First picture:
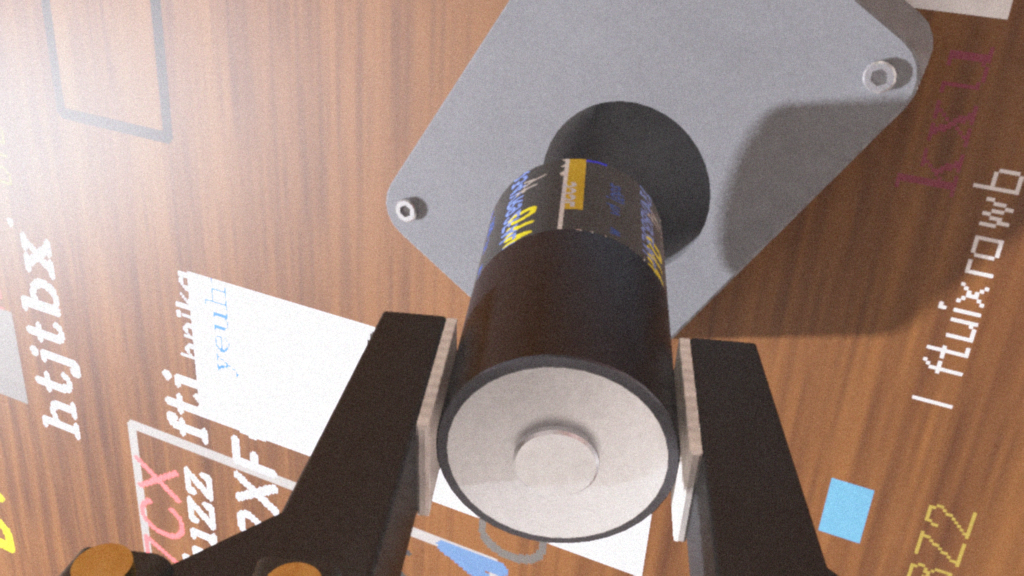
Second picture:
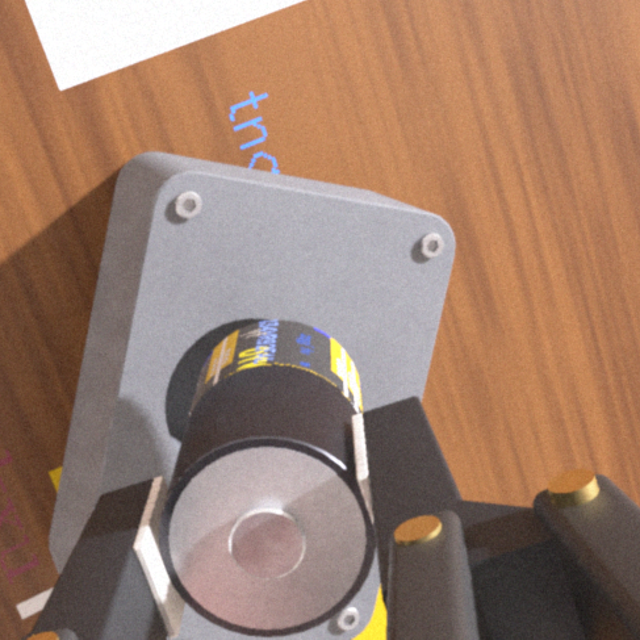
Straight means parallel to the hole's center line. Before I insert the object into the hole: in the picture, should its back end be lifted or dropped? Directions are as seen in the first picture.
Lifted
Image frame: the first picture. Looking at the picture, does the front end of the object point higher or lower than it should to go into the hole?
higher
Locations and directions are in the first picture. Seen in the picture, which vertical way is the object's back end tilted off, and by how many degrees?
Down, 7°
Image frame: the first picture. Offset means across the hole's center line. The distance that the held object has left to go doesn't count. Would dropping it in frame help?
No
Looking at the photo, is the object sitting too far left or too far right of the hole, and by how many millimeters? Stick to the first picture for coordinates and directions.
Too far left, 2.5 mm
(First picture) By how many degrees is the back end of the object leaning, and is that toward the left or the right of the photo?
20°, toward the right.
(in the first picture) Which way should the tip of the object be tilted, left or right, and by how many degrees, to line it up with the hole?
Right, 20 degrees
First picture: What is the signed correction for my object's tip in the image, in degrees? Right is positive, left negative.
20°
